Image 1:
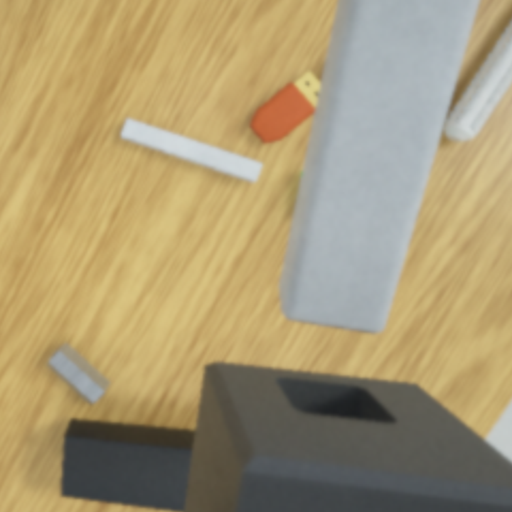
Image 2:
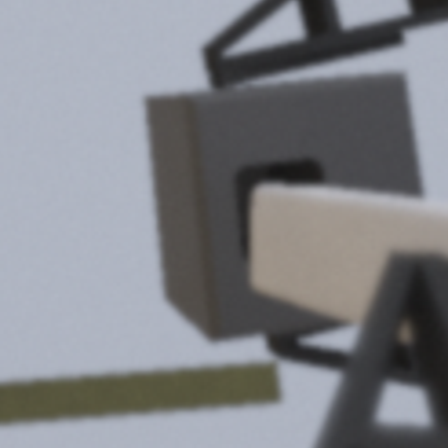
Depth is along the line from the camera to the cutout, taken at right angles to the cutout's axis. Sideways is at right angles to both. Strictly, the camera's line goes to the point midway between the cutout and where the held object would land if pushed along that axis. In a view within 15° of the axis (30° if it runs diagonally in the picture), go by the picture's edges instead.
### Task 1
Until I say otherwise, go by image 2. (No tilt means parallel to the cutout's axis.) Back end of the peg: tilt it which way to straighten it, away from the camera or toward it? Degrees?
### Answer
Toward the camera, 10°
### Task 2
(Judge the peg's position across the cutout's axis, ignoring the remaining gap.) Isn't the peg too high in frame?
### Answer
No
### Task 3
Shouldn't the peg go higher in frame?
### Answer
Yes
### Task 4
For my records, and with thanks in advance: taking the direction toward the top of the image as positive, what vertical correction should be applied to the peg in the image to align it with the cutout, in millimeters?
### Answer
+2.0 mm
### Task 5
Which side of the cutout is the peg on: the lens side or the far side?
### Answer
the lens side
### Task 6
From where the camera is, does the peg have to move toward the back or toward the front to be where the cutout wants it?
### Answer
back
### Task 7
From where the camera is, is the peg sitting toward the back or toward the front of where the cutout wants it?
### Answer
front
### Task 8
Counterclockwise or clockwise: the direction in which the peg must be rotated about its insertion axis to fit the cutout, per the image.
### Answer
counterclockwise
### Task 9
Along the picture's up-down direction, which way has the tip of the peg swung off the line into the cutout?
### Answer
Downward
